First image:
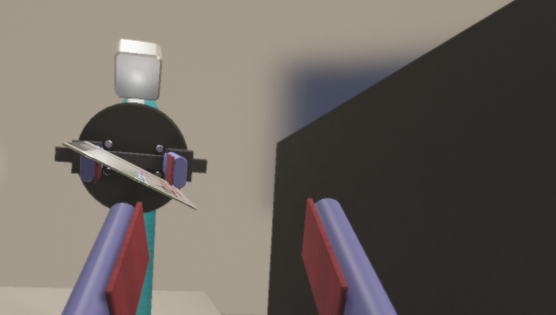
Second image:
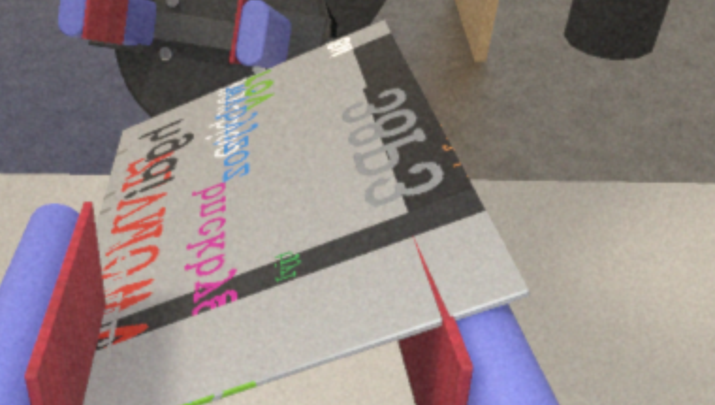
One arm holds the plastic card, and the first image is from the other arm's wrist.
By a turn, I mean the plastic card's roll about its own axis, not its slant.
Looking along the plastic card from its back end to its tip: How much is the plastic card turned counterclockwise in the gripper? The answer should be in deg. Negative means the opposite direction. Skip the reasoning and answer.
22
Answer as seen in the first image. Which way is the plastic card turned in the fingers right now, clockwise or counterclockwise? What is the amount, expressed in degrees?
Clockwise, 22°
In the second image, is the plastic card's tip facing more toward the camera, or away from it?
Away
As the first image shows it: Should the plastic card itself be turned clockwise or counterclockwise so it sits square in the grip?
Counterclockwise
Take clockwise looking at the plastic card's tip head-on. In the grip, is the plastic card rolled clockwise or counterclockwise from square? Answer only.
Clockwise
